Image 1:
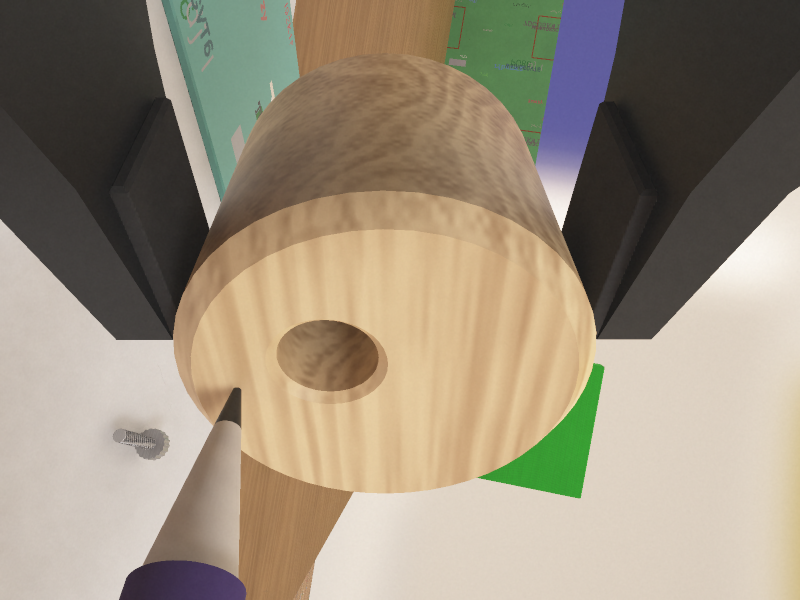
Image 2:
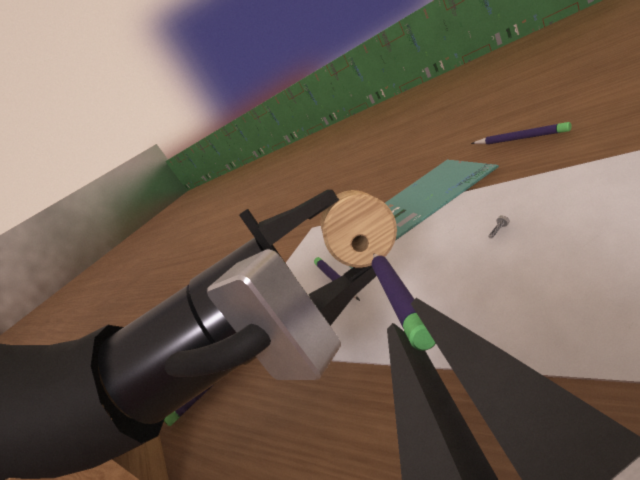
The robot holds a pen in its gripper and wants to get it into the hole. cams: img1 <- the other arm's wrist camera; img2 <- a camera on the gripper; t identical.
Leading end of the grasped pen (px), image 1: [237, 390]
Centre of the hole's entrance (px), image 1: [327, 364]
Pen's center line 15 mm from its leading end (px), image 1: [206, 512]
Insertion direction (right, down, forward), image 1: [-0.01, -0.65, 0.76]
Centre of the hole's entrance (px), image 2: [360, 244]
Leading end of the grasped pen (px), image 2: [374, 253]
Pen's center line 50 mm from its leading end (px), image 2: [388, 279]
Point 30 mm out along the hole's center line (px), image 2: [368, 255]
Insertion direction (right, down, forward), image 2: [-0.04, -0.21, 0.98]
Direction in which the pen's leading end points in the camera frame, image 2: [0.00, -0.21, 0.98]
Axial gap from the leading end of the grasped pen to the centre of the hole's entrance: 0.2 mm
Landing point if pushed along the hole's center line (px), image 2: [373, 253]
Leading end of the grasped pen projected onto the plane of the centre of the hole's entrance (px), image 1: [237, 389]

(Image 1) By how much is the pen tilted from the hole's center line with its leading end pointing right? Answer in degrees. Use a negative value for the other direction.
0

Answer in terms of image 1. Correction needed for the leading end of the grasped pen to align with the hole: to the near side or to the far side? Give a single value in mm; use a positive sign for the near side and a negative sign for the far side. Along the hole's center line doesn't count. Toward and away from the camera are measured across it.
+6.2

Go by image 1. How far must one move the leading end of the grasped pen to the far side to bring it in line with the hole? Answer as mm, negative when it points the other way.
-6.2

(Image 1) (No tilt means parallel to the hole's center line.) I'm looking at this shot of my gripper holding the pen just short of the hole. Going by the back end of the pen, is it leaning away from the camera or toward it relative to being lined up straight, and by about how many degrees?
Toward the camera, 2°

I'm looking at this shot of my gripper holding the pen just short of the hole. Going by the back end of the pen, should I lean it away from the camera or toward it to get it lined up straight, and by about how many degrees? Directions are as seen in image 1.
Away from the camera, 2°

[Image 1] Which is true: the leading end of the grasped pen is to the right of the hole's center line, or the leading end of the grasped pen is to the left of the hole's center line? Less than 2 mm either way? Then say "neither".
Left

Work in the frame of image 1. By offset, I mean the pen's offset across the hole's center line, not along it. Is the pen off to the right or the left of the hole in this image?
The left

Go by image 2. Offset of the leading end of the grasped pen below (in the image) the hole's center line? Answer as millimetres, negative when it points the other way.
+6.4
